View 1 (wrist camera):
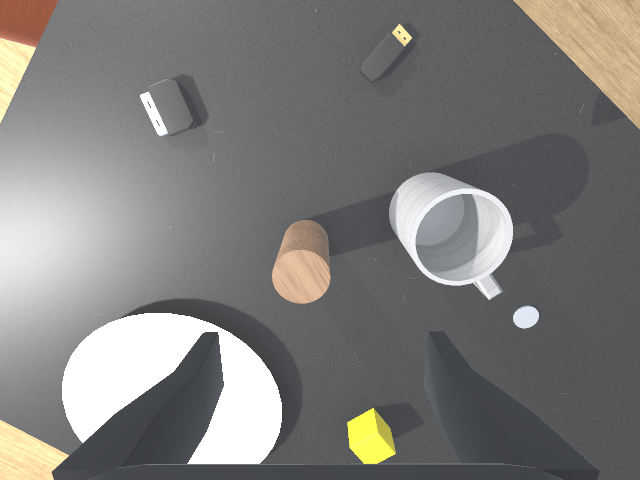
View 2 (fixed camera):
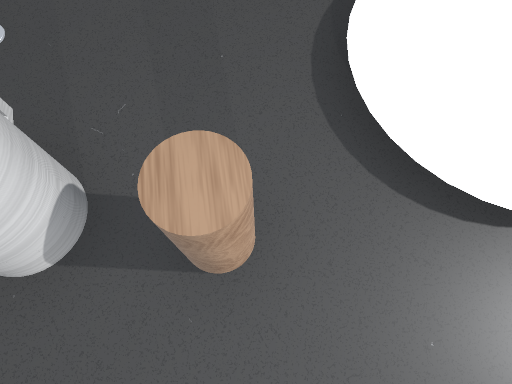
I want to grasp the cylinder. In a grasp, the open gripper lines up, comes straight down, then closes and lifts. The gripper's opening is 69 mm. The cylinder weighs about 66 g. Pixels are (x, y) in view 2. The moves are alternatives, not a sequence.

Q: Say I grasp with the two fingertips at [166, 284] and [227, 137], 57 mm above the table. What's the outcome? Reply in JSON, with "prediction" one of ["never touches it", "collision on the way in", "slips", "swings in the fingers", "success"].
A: {"prediction": "success"}

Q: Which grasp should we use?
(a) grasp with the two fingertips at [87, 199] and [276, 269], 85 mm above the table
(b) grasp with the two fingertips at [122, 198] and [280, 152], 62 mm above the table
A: (b)

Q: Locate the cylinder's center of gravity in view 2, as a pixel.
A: [209, 214]
